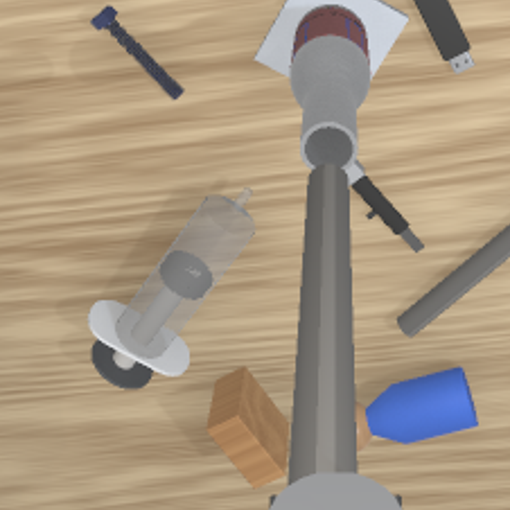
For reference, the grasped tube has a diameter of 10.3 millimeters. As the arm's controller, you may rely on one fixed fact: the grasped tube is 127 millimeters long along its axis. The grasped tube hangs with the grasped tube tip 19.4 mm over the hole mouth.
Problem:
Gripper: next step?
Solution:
It's lined up and straight, so guide it straight in.
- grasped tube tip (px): (328, 182)
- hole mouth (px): (328, 148)
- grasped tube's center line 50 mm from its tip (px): (326, 299)
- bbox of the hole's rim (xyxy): [304, 127, 352, 170]
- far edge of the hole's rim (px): (328, 170)
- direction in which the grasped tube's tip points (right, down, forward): [0.00, -0.39, 0.92]
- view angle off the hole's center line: 25.2 degrees
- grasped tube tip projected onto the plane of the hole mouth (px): (328, 148)
